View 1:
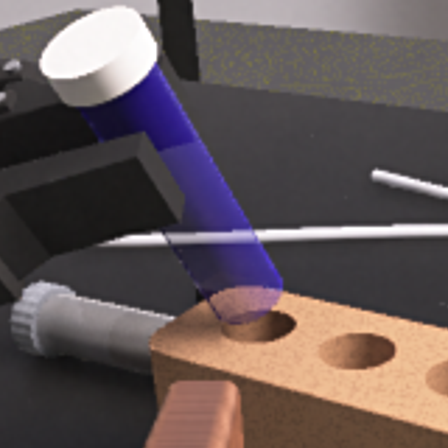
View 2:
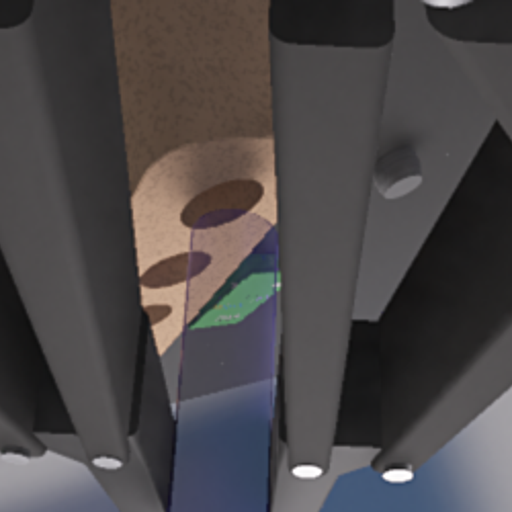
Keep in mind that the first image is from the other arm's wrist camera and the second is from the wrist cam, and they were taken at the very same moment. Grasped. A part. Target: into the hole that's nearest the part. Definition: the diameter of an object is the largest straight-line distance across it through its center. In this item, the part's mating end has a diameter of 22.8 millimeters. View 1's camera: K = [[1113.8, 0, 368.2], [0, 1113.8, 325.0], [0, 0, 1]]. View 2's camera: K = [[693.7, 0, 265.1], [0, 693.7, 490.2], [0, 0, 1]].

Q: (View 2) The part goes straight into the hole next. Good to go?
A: No. Swing the part's back end 20° right and 20° farther from the camera, pivoting on its tip. Shift the part 2.0 mm farther from the camera. Then slide it straight in.
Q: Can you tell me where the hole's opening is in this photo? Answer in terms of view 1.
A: [258, 326]
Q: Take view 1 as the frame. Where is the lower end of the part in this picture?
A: [249, 297]
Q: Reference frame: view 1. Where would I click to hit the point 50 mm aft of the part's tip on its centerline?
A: [176, 181]
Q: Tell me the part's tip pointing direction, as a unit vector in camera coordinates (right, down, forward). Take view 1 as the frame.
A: [0.33, 0.63, 0.71]
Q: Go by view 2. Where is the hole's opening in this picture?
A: [222, 205]
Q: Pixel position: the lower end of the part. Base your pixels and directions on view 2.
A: [234, 236]
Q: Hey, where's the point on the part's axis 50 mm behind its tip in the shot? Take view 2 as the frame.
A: [224, 411]
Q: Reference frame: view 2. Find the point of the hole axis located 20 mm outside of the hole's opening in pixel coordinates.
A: [248, 275]
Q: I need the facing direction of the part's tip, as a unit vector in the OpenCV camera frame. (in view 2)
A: [0.04, -0.95, 0.32]
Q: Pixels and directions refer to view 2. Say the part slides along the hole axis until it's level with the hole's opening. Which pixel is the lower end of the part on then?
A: [222, 201]
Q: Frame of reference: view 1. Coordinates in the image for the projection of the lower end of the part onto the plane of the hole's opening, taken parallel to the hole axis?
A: [252, 326]
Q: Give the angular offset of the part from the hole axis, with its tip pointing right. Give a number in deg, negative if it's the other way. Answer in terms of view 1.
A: 20
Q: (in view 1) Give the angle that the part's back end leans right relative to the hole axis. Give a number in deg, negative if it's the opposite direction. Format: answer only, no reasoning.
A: -20
